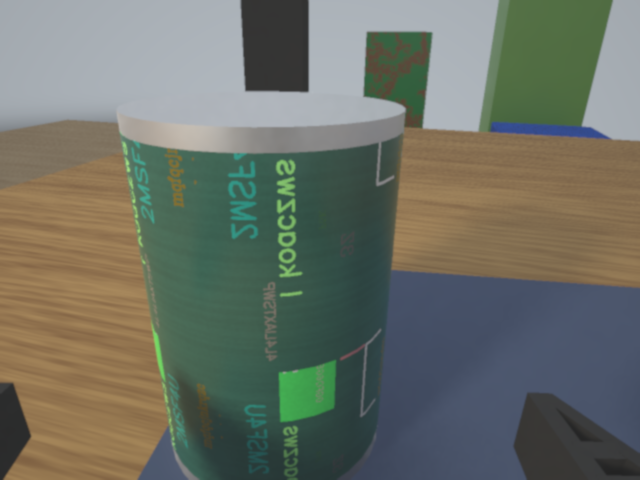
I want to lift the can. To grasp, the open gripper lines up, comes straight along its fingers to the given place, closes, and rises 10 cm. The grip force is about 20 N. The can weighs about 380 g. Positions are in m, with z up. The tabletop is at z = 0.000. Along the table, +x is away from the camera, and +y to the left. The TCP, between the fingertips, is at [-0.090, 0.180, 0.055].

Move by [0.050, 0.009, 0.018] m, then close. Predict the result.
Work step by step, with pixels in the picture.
Open fingertips: [80, 235] and [428, 241]
Their height above the table: 0.073 m
Way in: clear.
The fingers overlap it by 0.032 m from their tips.
Width at the pads: 0.072 m
Once gripped, the pads press on it about 10° from head-on.
Weight: about 380 g
Center of mass: [272, 283]
The pads can hold that.
Answer: It's held firmly, and lifts cleanly.

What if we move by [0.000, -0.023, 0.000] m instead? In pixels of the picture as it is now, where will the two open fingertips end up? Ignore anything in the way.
[133, 411] and [631, 421]
